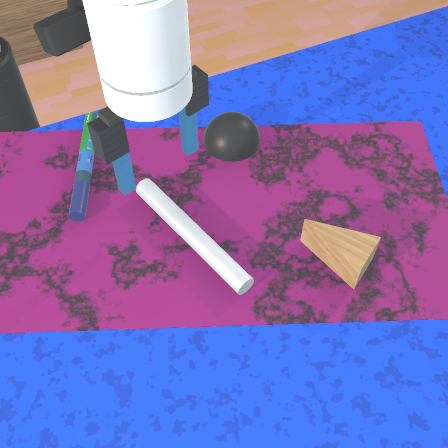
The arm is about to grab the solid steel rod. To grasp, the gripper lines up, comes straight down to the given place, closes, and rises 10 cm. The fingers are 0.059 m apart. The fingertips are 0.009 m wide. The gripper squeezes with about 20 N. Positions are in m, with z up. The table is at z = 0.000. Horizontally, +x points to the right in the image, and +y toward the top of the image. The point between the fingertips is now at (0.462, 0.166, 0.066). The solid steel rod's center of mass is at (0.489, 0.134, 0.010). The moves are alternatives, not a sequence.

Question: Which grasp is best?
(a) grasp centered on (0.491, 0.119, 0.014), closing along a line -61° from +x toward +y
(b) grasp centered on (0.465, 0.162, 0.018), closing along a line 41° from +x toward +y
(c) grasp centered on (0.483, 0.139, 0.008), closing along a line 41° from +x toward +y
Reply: (c)

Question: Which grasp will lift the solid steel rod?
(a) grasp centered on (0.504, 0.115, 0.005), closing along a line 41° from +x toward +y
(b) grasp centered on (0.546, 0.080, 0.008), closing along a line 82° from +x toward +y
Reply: (a)

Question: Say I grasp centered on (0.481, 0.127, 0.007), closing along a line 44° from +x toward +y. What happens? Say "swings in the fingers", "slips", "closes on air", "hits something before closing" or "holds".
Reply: holds

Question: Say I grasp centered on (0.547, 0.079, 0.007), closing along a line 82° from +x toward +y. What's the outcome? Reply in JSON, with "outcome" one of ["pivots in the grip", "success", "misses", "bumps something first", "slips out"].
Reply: {"outcome": "slips out"}

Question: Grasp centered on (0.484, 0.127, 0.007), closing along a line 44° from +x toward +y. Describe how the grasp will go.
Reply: It's held firmly, and lifts cleanly.

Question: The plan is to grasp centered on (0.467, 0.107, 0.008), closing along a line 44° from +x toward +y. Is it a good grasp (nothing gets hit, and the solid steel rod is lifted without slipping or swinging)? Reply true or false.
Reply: false

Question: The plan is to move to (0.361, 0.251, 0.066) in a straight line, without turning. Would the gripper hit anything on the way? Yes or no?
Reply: No

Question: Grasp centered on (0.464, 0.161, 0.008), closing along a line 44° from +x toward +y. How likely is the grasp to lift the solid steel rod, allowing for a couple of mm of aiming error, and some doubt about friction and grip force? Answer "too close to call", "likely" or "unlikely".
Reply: likely

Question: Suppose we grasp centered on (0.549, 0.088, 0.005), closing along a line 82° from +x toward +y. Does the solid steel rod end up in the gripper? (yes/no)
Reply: no

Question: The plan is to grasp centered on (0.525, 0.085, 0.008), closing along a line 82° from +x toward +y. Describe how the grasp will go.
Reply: It swings in the fingers, since they grip too far from its center of mass.
